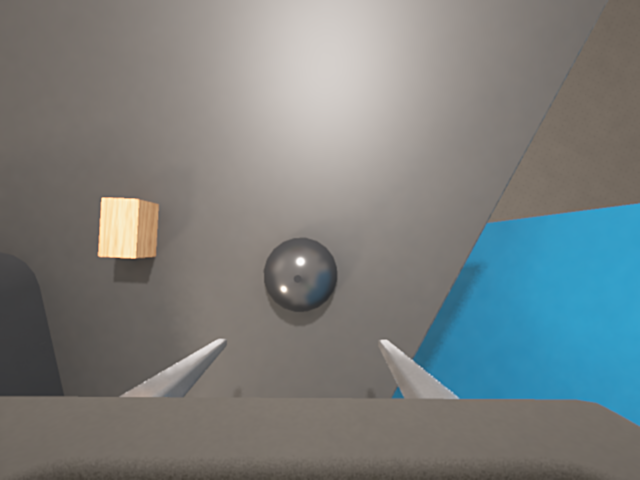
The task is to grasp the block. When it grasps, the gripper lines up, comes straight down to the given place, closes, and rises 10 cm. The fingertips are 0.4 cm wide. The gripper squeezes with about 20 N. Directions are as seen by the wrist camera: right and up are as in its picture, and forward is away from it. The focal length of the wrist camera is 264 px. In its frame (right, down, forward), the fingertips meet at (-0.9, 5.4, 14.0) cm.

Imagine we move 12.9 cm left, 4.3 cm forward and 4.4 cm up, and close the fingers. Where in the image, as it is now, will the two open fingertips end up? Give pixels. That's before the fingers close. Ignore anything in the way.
(62, 254) and (177, 254)

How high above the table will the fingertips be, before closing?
0.6 cm

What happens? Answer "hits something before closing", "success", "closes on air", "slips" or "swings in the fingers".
slips
